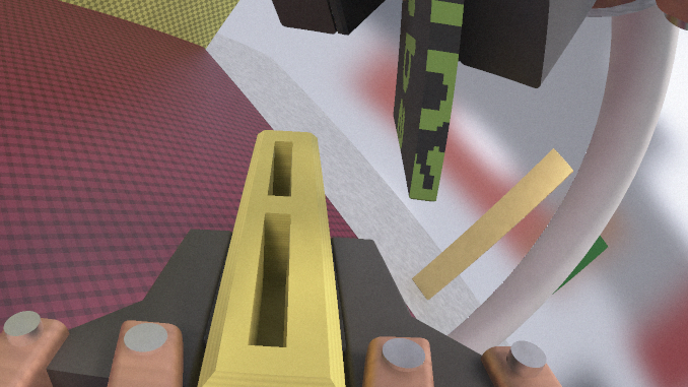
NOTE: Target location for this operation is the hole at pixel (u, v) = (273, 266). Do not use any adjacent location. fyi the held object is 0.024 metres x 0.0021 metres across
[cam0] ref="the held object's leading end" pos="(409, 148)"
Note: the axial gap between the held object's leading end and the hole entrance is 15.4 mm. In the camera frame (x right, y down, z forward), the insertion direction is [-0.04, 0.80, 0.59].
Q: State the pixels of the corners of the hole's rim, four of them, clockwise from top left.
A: (265, 212), (290, 214), (286, 347), (247, 345)

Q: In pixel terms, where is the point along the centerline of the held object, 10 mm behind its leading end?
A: (420, 49)

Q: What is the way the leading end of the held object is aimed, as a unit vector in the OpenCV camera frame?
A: [0.01, 0.81, 0.59]

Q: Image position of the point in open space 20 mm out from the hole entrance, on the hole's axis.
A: (281, 91)

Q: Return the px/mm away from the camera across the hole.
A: 5.2

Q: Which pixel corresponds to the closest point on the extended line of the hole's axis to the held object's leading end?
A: (279, 137)

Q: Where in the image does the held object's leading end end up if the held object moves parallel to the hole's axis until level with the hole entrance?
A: (384, 273)

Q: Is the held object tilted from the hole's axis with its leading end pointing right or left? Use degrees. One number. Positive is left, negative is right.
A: -2

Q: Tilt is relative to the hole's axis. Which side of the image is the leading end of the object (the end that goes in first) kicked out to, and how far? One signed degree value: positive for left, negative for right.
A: -2°

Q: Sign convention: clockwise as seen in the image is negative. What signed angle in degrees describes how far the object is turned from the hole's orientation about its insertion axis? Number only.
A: -9

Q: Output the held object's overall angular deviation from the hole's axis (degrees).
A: 2
